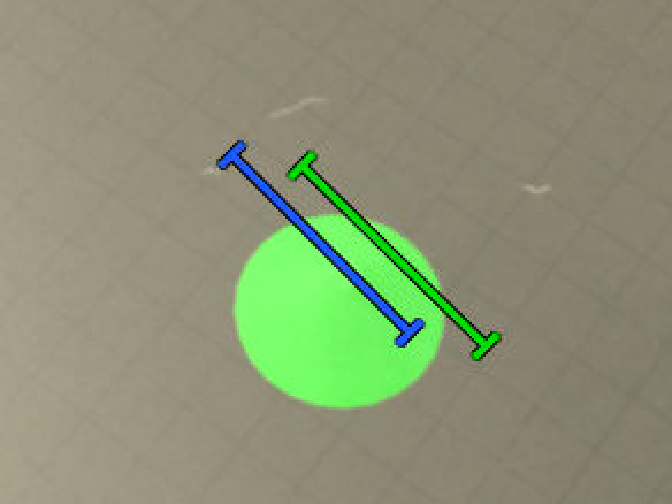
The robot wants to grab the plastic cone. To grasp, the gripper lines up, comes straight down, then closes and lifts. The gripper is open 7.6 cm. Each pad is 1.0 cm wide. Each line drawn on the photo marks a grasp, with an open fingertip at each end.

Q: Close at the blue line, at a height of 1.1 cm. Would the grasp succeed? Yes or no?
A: No
